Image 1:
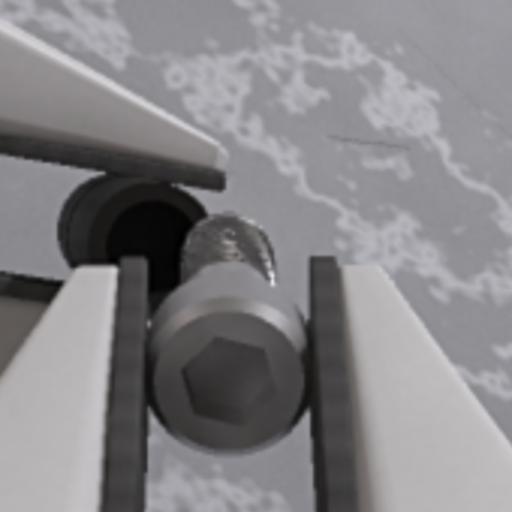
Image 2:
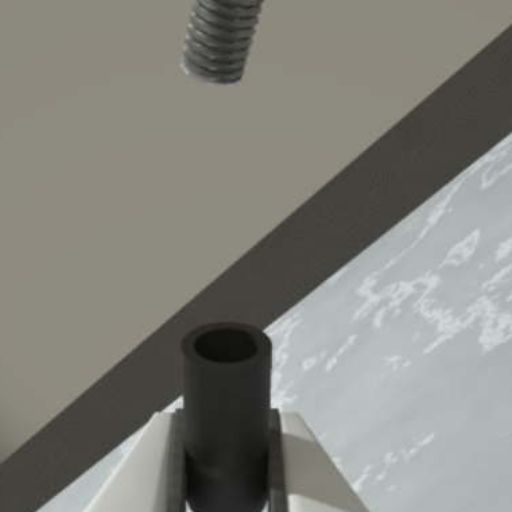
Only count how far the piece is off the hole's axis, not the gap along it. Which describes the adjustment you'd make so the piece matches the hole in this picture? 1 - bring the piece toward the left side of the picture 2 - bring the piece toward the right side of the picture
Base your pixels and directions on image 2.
2
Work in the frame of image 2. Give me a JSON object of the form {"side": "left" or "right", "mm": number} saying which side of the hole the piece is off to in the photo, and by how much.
{"side": "left", "mm": 1.4}
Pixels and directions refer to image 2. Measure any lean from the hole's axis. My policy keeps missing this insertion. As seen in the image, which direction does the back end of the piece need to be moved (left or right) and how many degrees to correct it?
Left, 15 degrees
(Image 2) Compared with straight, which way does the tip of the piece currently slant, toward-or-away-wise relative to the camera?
Away from the camera
